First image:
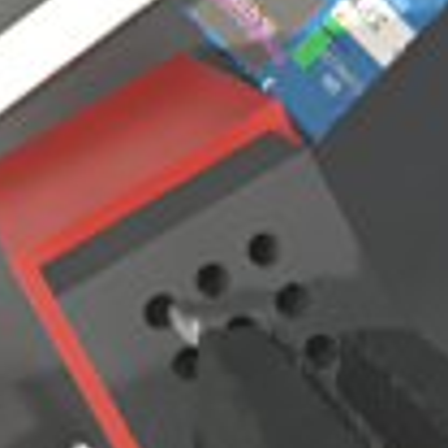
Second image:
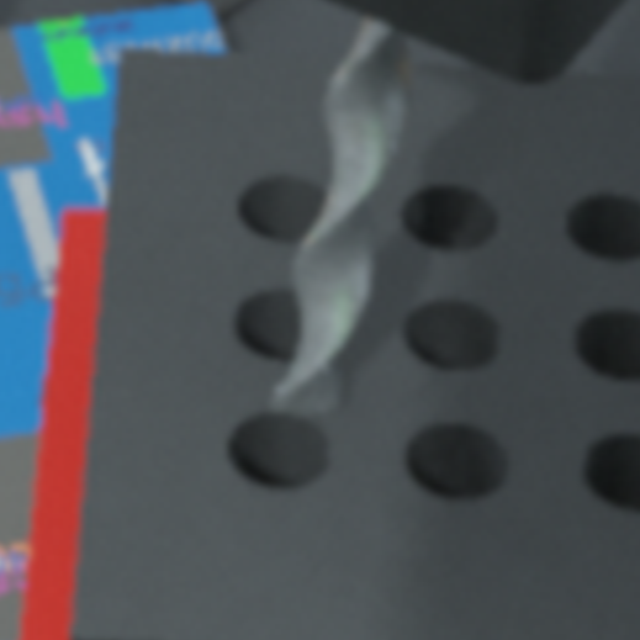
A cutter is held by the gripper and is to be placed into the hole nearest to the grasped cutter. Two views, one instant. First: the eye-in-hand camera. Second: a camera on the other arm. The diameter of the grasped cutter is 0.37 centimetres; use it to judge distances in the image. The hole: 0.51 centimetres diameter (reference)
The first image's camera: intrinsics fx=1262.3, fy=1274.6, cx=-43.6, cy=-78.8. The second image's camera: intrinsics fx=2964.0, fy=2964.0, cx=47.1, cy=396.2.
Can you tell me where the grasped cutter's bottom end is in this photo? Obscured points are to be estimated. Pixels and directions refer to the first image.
[179, 315]
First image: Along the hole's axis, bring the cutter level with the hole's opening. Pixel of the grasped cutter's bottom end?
[176, 312]
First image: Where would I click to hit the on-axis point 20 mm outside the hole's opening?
[203, 366]
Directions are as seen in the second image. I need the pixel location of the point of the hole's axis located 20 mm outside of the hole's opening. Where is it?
[311, 142]
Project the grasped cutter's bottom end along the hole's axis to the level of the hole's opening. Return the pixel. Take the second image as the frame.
[303, 424]
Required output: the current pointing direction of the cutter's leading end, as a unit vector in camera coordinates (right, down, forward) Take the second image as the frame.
[-0.10, 0.76, 0.65]
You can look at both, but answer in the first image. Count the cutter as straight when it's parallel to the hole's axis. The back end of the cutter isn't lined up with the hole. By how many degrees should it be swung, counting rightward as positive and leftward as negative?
-8°
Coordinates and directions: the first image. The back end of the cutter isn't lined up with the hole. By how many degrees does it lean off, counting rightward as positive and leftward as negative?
+8°
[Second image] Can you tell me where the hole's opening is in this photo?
[279, 450]
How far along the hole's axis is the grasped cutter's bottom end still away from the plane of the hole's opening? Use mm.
1.5 mm
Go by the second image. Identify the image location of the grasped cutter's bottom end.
[306, 402]
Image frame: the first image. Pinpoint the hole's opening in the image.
[161, 311]
